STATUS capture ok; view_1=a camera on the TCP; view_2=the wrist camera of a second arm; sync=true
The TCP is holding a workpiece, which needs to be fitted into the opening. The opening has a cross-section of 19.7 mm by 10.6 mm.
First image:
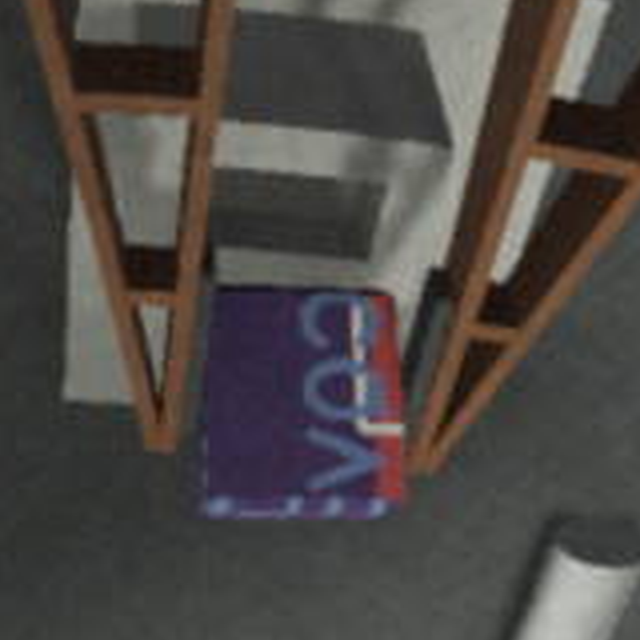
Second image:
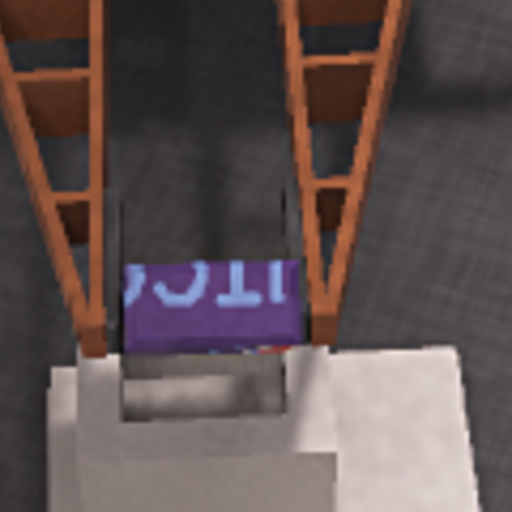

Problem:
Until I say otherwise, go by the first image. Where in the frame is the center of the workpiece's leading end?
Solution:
[290, 294]

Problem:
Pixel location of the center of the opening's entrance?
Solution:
[281, 213]

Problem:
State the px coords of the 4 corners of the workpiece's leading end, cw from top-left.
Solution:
[211, 283], [382, 288], [364, 306], [202, 302]

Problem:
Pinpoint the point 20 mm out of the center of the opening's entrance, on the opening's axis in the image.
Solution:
[295, 349]

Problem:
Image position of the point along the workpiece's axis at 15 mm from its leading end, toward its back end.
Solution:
[297, 450]

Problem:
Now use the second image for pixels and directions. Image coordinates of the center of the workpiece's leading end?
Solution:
[199, 316]

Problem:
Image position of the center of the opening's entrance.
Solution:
[203, 381]

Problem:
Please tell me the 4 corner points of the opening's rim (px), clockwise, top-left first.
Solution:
[120, 348], [282, 340], [288, 414], [121, 422]

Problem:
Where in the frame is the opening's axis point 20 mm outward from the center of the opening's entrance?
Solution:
[197, 279]

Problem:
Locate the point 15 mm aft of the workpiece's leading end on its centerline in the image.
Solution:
[209, 308]

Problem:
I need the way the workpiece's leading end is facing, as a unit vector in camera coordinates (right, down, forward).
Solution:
[-0.05, 0.00, 1.00]

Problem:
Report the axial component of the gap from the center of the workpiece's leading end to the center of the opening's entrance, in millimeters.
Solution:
13 mm

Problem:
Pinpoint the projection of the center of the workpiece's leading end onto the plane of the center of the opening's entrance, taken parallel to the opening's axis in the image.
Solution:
[203, 379]

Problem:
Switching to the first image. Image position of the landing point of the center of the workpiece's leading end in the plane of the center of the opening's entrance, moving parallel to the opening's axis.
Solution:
[282, 211]

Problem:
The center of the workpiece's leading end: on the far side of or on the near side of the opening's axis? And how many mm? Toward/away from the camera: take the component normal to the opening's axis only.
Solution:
0 mm

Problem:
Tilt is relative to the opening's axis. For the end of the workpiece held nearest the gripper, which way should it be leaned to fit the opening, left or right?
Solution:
right

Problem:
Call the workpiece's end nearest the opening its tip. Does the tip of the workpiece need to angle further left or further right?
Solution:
Further left

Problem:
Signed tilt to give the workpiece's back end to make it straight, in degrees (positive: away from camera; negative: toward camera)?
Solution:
-33°

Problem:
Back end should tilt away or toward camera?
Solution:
toward

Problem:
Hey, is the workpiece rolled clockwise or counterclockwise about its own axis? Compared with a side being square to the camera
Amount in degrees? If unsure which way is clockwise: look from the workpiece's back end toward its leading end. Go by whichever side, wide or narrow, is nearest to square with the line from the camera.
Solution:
Clockwise, 11°

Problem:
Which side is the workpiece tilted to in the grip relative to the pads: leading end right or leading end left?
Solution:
Left

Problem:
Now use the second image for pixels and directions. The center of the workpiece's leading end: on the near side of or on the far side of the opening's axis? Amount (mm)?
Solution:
0 mm
